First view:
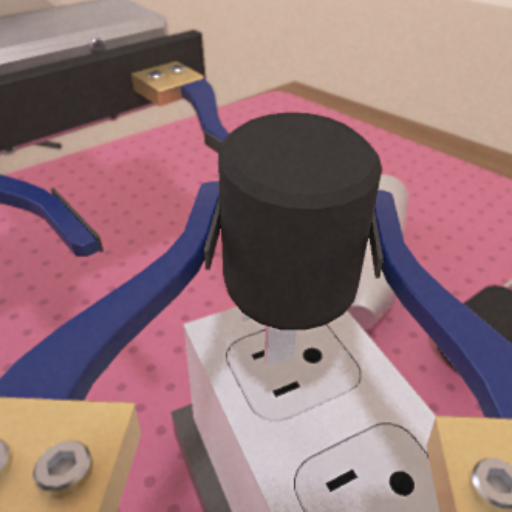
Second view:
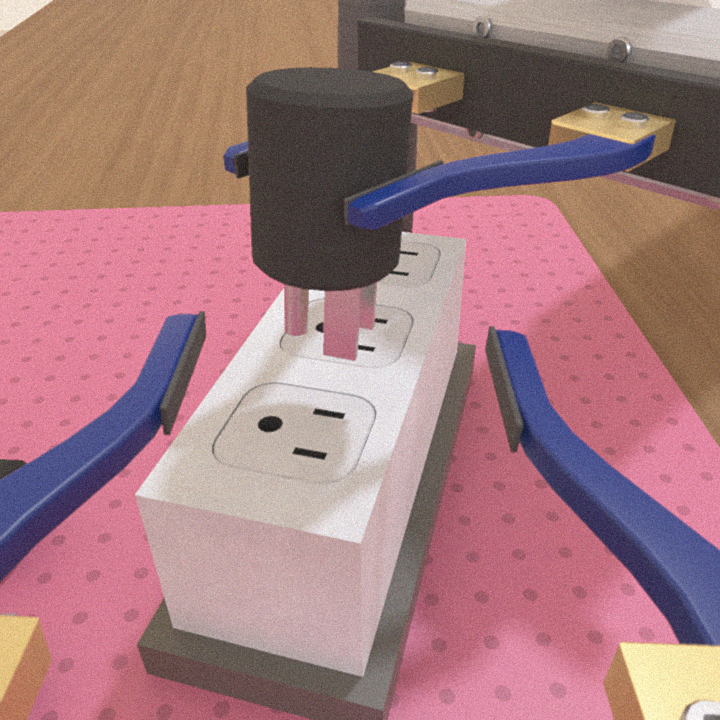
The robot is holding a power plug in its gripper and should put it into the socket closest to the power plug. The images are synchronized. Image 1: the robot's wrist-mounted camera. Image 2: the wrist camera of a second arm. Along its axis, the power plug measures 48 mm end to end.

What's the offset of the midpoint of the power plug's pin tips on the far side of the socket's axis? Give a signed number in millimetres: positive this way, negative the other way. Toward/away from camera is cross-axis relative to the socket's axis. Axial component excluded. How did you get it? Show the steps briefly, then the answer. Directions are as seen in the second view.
The second view: tip at [324, 337], socket at [296, 428]
The first view: tip at [287, 328], socket at [293, 363]
Let g be the gap along the axis, d the offset away from the second view's camera, and s the offset to the right in the second view
s ≈ 6.9 mm
In the second view it looks 17.3 mm out along the axis: 0.75 g + 0.66 d - 0.02 s = 17.3
In the first view it looks 7.4 mm out along the axis: 0.64 g - 0.48 d - 0.6 s = 7.4
Solving: g = 20.4 mm, d = 3.2 mm
Final answer: 3.2
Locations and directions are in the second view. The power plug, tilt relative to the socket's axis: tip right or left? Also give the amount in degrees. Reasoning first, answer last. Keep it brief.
Tip at [324, 337]
30 mm back along its center line: [328, 187]
If it were straight, that would be at [317, 192]
The difference has a component of 12.0 px right
At about 5.77 px/mm, that's 12.0 / 5.77 = 2.1 mm
Its upper end leans asin(2.1 / 30) = 4° that way, so its tip points left
Final answer: Left, 4°
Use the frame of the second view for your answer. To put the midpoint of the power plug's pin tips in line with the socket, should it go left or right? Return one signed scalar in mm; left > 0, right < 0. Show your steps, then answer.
Tip at [324, 337], socket at [296, 428]
Gap along the axis ≈ 20.3 mm
Pushed straight in, it lands at [328, 416]
Its miss has a component of 32.9 px right
Scale that way ≈ 4.74 px/mm
Offset = 32.9 / 4.74 = 6.9 mm
Final answer: 6.9
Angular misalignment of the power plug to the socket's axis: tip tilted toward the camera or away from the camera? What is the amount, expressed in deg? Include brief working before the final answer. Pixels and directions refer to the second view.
Tip at [324, 337]
30 mm back along its center line: [328, 187]
If it were straight, that would be at [317, 192]
The difference has a component of 5.6 px away from the camera
At about 2.27 px/mm, that's 5.6 / 2.27 = 2.5 mm
Its upper end leans asin(2.5 / 30) = 5° that way, so its tip points toward the camera
Final answer: Toward, 5°
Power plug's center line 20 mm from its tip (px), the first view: [291, 266]
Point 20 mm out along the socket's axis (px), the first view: [296, 306]
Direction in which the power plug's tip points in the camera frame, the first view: [-0.07, 0.77, 0.64]
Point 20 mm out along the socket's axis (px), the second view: [289, 350]
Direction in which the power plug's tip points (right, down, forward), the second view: [-0.05, 0.86, 0.51]
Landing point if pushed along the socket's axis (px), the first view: [284, 386]
